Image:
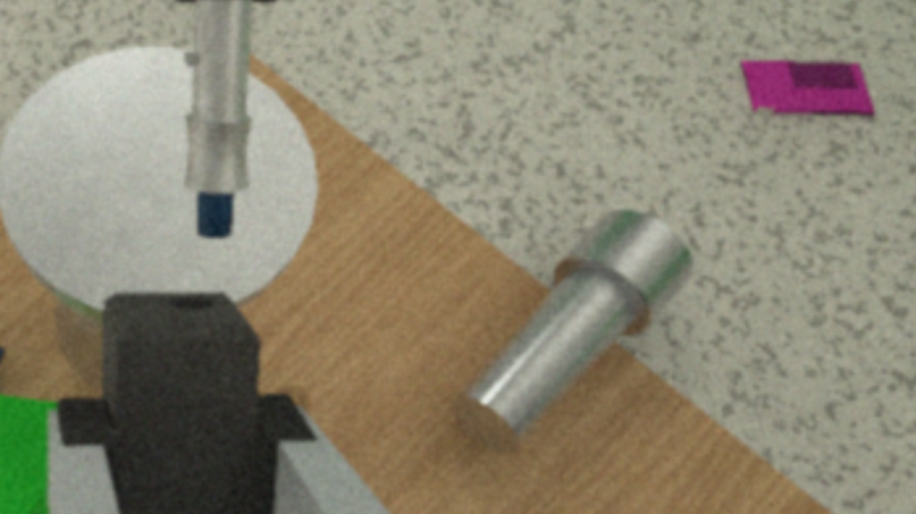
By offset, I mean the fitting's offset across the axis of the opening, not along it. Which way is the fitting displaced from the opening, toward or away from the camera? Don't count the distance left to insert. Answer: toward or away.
away

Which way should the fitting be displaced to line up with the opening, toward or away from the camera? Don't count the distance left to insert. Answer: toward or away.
toward

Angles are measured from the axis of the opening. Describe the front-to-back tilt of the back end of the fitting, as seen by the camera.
Leaning toward the camera

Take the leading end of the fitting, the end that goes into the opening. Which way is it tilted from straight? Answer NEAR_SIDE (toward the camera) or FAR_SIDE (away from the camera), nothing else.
FAR_SIDE

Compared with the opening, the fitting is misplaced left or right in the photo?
Right

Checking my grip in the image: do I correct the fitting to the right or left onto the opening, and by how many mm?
Left, 3 mm
